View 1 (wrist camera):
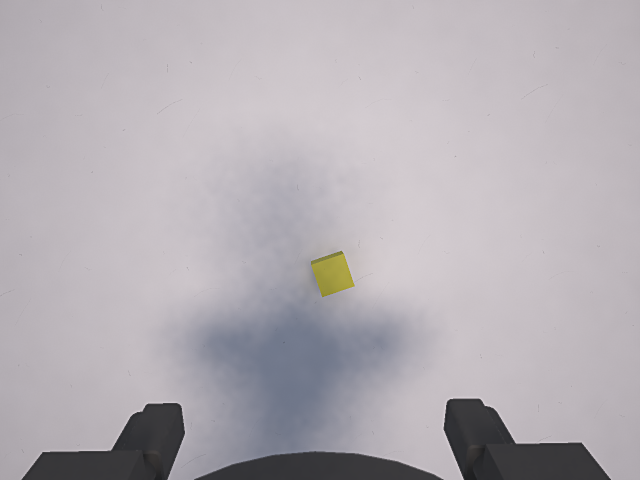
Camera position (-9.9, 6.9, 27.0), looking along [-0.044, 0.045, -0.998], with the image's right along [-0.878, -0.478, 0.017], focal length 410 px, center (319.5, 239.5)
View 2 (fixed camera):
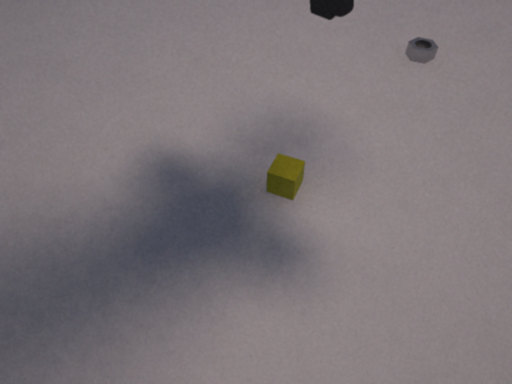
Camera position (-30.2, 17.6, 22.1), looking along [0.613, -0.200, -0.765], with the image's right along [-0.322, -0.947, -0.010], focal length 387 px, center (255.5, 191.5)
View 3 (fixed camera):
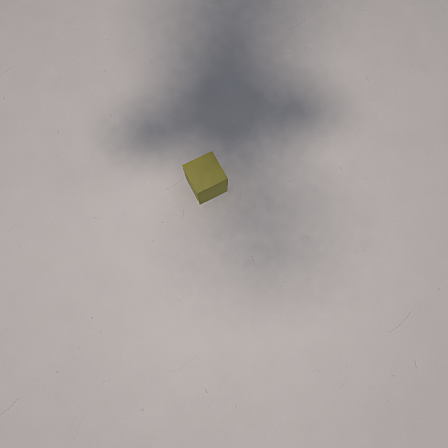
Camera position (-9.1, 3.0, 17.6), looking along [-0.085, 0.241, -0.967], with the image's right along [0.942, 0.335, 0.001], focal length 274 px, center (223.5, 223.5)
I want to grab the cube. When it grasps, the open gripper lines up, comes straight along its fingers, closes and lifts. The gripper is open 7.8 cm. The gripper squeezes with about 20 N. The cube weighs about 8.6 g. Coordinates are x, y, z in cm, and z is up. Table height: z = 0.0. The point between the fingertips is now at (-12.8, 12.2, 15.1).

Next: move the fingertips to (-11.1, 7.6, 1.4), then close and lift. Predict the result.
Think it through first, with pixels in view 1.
Open fingertips: (262, 234) and (386, 233)
Their height above the table: 1.4 cm
Way in: clear.
Between the pads: nothing. They close 0.5 cm to the side of it.
Answer: The fingers miss it, and close on air.

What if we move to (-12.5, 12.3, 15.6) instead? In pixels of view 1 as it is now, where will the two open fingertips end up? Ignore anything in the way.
(169, 425) and (440, 421)

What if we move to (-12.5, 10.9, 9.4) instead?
(233, 324) and (412, 322)
